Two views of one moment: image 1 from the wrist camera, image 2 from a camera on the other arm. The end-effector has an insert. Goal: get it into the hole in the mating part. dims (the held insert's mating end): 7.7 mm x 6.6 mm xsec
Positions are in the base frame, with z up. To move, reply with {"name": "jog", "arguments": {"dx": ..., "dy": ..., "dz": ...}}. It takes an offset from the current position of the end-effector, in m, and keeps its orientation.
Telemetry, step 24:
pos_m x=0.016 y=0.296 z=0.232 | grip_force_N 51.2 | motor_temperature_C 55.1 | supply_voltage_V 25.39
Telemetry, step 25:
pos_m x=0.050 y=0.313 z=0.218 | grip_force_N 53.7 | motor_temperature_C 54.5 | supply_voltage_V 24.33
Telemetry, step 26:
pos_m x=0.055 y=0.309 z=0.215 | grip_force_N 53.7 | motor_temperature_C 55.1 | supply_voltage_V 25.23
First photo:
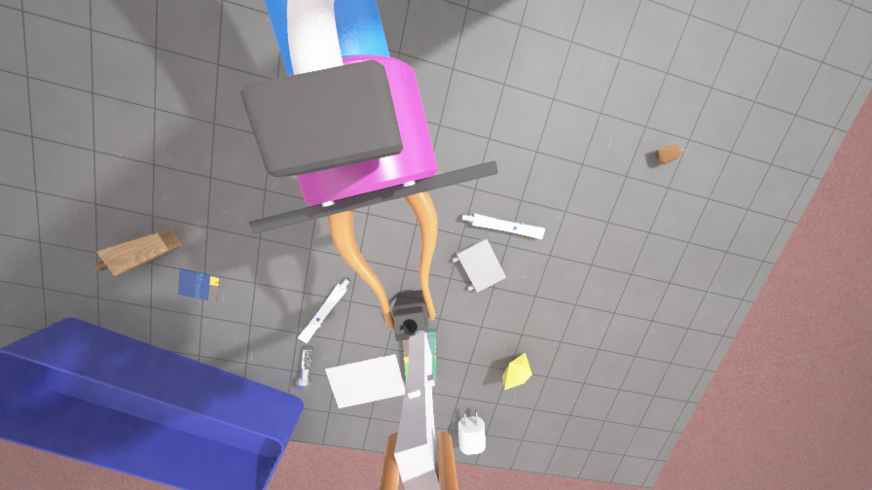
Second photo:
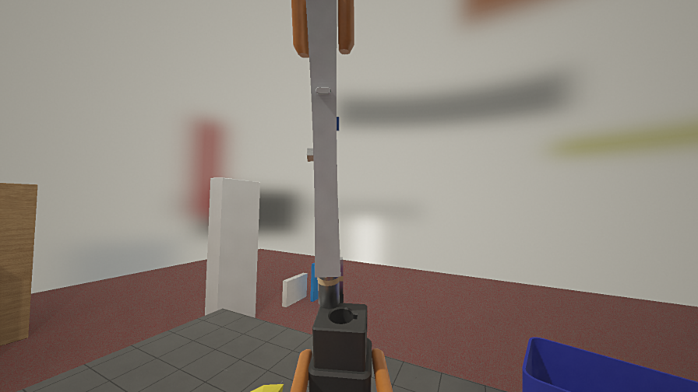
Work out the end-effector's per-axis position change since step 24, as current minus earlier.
x=0.039 y=0.013 z=-0.017
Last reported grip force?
53.7 N
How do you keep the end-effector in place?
{"name": "jog", "arguments": {"dx": 0.000, "dy": 0.000, "dz": 0.000}}
